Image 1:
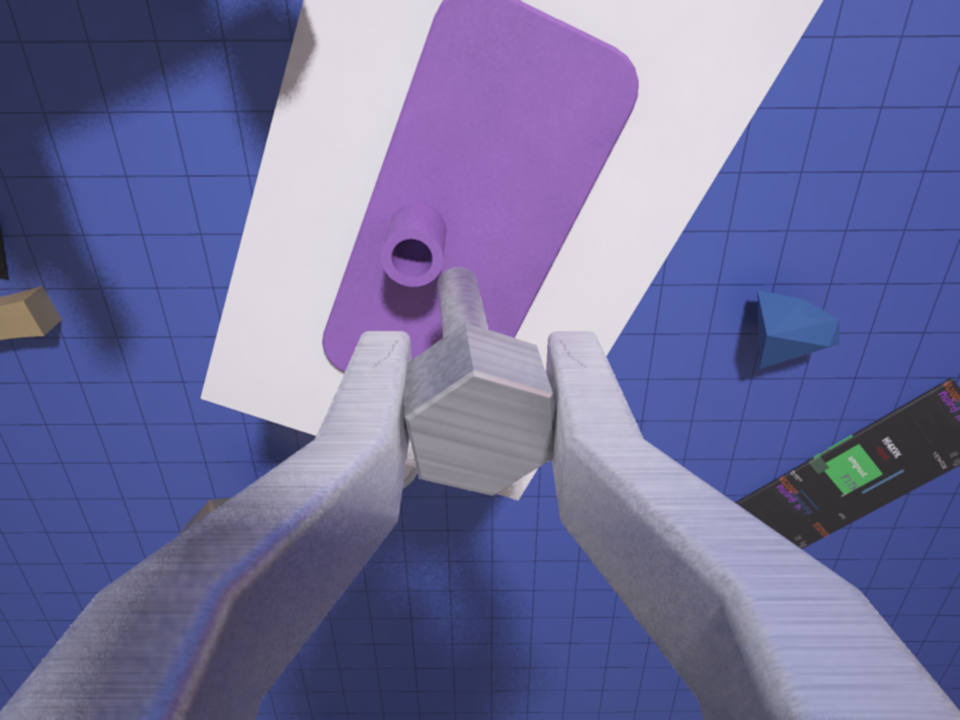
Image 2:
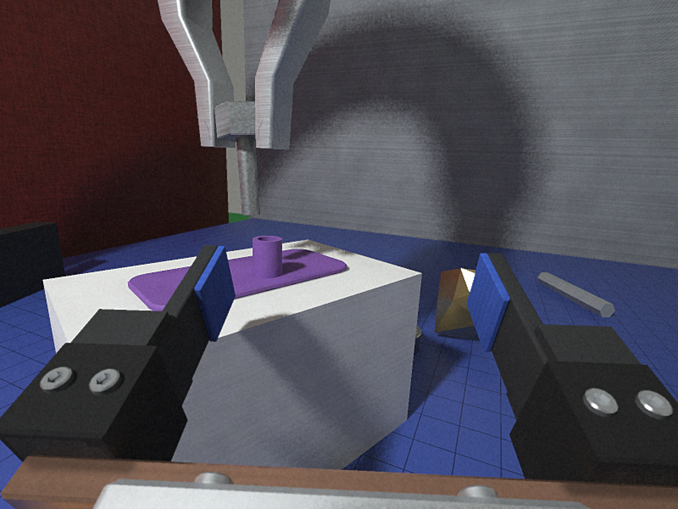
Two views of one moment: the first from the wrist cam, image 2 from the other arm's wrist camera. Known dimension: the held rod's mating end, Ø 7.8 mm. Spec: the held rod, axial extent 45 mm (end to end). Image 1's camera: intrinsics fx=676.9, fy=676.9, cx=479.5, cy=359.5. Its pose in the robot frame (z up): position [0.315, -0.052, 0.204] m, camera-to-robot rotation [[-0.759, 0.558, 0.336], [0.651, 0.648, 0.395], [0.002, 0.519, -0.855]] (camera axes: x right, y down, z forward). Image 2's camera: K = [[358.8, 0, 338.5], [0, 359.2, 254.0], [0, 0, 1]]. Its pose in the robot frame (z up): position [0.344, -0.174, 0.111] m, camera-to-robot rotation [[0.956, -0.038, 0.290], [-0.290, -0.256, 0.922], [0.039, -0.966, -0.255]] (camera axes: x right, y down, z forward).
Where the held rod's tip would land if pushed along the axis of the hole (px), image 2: (251, 235)
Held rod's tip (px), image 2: (251, 214)
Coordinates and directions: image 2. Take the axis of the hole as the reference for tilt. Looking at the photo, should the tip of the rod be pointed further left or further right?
It should be pointed further left.
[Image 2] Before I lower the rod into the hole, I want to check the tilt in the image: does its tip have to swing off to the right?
No
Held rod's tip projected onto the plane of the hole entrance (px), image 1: (458, 265)
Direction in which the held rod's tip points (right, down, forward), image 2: [0.04, 0.99, 0.17]
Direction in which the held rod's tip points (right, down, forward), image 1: [-0.11, -0.56, 0.82]
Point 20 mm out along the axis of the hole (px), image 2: (266, 191)
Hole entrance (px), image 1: (412, 258)
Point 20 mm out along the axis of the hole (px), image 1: (402, 302)
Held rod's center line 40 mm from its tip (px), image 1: (480, 417)
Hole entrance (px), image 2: (267, 238)
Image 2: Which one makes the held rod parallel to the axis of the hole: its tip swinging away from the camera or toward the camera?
Away
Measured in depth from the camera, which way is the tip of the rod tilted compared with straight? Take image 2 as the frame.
Toward the camera
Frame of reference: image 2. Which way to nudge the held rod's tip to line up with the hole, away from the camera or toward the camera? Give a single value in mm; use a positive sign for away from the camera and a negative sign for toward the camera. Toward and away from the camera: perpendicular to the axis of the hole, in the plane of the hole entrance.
-7
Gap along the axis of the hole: 9 mm
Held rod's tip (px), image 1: (457, 285)
